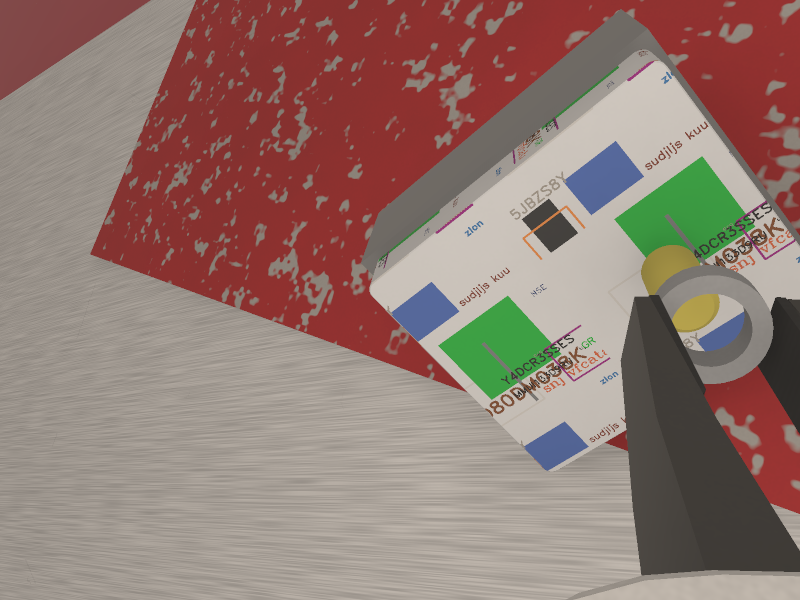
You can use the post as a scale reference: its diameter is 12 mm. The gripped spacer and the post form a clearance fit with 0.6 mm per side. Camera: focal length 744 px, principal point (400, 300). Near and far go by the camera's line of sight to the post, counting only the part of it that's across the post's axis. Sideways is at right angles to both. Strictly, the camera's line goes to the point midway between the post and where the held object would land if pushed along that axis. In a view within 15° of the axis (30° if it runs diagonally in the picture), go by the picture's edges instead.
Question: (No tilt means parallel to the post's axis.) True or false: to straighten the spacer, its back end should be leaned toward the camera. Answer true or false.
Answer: false
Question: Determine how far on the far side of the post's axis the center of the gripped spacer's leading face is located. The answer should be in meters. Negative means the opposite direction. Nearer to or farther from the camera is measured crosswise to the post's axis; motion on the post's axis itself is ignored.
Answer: -0.0032
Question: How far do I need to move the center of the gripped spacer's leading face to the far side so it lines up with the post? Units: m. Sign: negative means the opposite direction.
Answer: 0.0032
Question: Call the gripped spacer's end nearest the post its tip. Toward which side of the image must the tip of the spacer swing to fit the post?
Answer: Left
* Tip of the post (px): (689, 309)
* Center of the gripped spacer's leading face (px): (705, 317)
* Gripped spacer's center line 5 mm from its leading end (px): (708, 325)
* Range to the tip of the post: 15.7 cm
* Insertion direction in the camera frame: [0.10, -0.46, 0.88]
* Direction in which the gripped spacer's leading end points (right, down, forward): [0.26, -0.27, 0.93]
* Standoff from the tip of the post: 0.0098 m
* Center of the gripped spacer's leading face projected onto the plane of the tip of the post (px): (691, 292)
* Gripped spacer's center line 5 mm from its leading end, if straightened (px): (712, 330)
